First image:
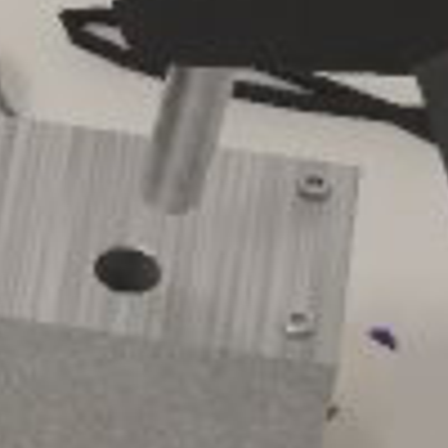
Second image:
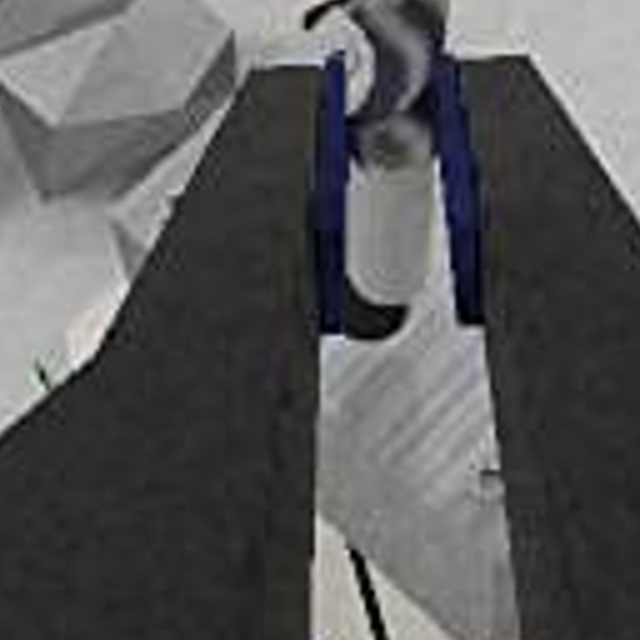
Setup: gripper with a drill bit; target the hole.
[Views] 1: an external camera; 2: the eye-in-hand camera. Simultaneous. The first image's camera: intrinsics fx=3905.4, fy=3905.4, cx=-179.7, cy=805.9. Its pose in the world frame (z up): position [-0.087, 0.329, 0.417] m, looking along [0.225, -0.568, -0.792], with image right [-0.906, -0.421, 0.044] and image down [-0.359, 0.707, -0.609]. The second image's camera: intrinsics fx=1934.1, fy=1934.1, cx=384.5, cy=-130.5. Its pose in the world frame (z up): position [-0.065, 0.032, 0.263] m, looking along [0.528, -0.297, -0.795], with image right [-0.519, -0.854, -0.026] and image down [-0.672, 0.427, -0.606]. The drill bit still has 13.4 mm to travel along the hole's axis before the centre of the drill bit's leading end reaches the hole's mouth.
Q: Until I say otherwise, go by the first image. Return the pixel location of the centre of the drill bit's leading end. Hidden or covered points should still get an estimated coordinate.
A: (168, 195)
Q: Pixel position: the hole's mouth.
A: (128, 268)
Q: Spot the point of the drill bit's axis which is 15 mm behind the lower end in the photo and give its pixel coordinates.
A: (193, 106)
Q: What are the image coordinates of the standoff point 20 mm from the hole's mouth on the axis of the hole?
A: (146, 147)
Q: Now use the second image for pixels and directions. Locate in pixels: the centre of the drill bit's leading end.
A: (388, 269)
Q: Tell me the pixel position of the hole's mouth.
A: (369, 304)
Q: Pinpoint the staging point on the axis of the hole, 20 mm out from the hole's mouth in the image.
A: (363, 213)
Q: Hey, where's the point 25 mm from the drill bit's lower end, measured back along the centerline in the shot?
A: (392, 164)
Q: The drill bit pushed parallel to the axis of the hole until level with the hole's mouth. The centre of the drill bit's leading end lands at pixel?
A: (392, 327)
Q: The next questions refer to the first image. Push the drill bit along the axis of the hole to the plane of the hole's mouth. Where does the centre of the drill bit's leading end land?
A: (155, 274)
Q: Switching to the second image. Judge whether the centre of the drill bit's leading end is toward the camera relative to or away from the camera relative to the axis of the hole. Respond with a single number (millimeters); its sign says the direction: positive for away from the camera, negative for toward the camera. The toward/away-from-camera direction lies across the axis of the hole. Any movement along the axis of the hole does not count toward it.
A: -2.7
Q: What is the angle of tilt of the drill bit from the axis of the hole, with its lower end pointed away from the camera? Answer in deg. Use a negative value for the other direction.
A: 5
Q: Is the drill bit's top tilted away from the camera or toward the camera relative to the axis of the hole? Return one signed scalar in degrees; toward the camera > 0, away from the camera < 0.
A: 5
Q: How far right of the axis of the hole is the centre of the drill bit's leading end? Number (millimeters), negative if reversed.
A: 2.1
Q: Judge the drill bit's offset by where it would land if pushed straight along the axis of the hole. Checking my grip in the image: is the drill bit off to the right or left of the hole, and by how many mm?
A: Right, 2.1 mm
